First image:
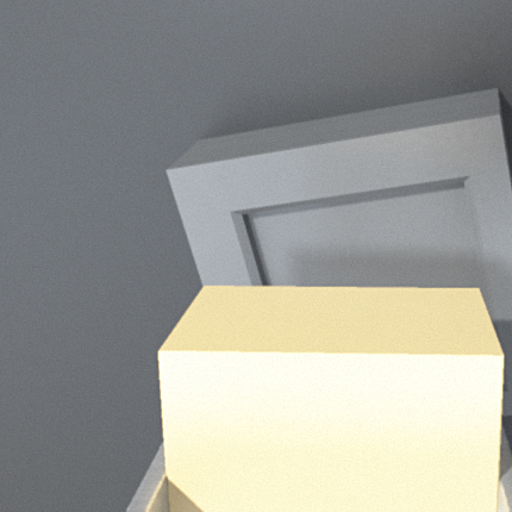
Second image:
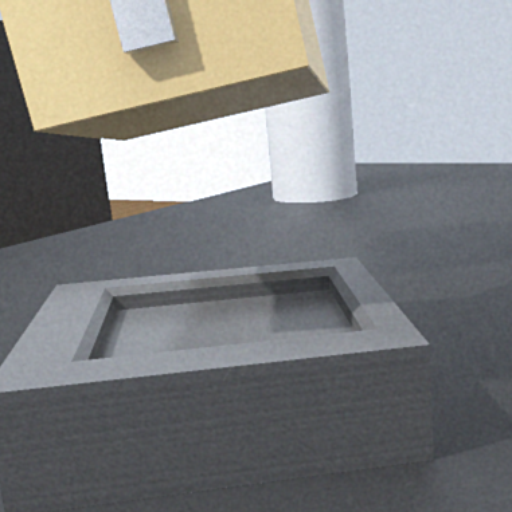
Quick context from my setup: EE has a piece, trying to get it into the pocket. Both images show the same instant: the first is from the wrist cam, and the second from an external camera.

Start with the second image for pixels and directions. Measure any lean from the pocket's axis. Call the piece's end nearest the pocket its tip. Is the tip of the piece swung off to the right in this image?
Yes.
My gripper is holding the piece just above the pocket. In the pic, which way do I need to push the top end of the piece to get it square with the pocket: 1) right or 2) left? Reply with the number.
1
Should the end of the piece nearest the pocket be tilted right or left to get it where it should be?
left
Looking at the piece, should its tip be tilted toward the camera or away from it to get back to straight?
away
